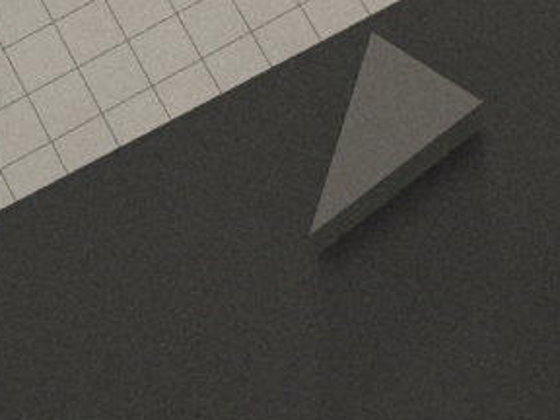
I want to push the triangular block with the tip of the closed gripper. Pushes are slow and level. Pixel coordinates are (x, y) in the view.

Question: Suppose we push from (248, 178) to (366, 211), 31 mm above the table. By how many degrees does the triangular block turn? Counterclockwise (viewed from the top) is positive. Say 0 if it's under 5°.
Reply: 39
